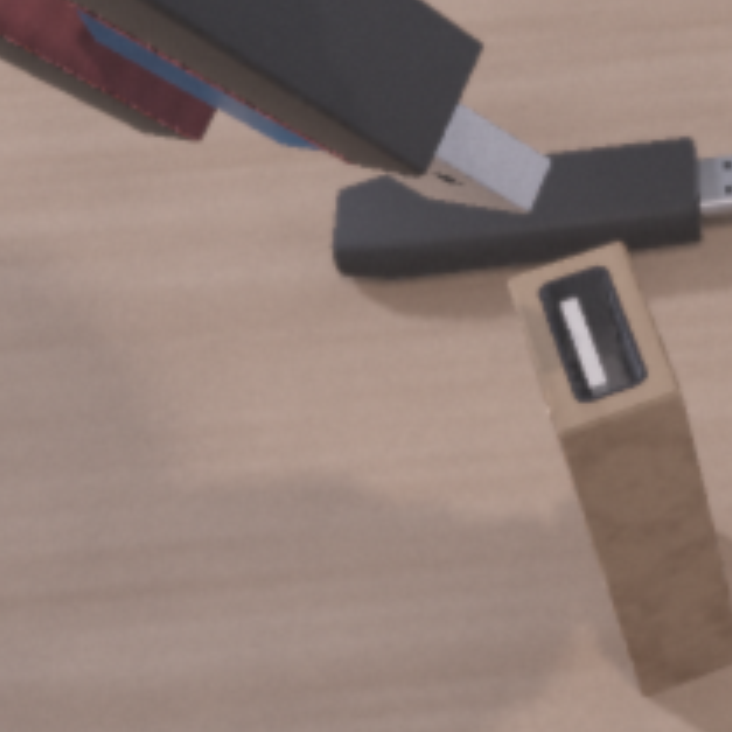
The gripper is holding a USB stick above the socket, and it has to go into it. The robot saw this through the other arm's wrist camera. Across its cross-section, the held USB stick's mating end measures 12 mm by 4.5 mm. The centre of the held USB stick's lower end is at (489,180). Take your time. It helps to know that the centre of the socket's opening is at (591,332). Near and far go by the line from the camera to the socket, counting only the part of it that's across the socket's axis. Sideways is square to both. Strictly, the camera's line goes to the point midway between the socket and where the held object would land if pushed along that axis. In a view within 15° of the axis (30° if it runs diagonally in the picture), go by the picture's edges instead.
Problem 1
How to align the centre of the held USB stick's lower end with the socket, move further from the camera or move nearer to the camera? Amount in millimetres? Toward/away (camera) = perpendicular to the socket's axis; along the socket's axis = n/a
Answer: 0.4 mm further
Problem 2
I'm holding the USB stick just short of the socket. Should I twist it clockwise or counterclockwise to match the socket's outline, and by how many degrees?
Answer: Clockwise, 41 degrees.
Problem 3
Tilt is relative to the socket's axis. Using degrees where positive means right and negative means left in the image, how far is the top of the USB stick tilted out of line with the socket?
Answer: -31°
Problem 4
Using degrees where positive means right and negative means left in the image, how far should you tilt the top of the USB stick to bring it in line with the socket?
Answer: 31°
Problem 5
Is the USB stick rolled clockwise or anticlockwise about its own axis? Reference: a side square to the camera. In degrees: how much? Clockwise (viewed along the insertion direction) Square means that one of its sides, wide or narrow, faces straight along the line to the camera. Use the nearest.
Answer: 14 degrees anticlockwise
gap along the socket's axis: 21.8 mm
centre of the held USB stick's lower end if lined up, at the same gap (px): (543,160)
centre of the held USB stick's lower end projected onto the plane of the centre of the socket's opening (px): (543,351)
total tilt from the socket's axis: 31 degrees
